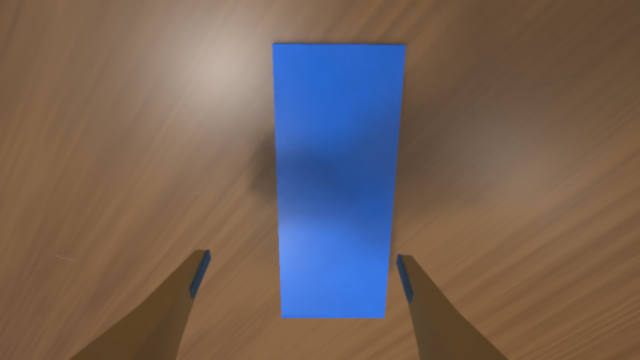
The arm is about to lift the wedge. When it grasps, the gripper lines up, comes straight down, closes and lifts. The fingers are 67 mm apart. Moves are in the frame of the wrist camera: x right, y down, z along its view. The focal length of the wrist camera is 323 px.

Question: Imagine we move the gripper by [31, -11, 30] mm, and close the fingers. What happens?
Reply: A finger hits the wedge on the way in.

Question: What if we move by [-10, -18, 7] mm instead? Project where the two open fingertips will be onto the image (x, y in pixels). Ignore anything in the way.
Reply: [190, 201] and [365, 206]
